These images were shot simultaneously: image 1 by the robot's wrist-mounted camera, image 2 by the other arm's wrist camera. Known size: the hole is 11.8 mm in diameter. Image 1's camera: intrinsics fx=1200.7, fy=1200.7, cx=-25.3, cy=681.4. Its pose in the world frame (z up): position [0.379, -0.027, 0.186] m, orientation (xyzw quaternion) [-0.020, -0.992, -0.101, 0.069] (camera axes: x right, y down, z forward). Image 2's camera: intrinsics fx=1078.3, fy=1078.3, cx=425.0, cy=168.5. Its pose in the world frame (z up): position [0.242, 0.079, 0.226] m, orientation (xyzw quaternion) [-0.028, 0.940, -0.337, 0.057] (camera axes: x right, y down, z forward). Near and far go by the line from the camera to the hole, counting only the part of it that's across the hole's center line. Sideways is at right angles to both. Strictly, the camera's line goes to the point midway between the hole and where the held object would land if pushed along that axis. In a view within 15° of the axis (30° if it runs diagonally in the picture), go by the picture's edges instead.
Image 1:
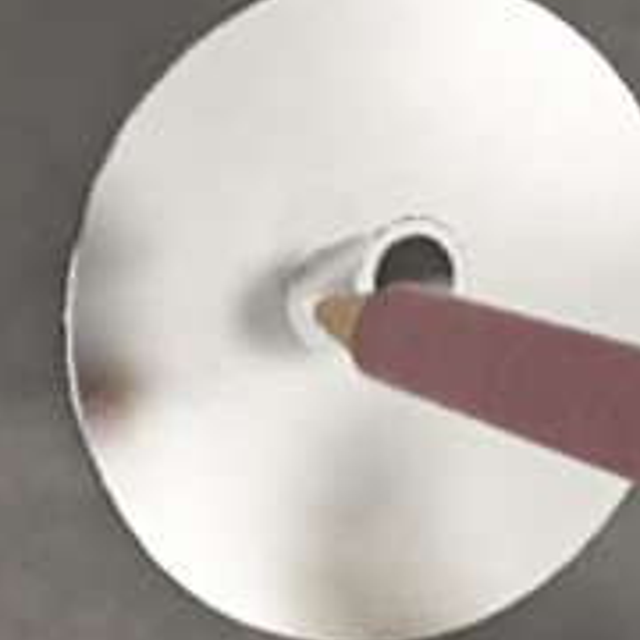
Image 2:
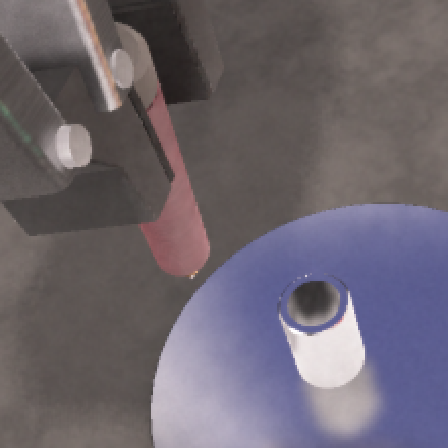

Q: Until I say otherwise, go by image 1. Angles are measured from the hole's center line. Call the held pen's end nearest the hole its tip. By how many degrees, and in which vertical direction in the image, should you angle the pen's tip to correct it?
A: 18° down
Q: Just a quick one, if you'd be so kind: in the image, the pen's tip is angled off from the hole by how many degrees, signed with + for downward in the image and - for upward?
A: -18°
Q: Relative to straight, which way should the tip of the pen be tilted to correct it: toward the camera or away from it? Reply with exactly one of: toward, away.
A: away
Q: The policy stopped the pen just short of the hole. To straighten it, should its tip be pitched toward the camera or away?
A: Its tip should be pitched away from the camera.
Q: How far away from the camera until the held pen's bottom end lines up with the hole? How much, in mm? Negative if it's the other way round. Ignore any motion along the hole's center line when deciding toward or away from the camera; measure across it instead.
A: 22.9
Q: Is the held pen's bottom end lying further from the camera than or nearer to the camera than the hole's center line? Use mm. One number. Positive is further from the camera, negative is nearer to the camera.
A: -22.9
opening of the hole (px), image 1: [414, 279]
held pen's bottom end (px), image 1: [303, 303]
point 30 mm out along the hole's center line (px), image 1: [550, 244]
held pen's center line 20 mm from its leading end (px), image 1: [410, 338]
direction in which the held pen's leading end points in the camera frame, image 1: [-0.33, -0.45, 0.83]
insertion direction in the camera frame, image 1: [-0.14, -0.20, 0.97]
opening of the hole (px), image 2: [313, 302]
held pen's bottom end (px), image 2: [191, 275]
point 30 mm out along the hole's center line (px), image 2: [288, 221]
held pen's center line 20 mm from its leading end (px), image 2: [180, 245]
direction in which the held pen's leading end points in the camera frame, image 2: [-0.09, 0.38, 0.92]
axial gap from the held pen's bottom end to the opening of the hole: 16.5 mm
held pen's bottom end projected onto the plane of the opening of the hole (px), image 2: [210, 317]
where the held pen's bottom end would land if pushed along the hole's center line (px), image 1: [252, 317]
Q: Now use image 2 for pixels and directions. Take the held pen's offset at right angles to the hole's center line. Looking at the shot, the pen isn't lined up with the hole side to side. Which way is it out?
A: Left
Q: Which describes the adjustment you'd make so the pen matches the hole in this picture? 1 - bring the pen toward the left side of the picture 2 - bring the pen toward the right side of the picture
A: 2
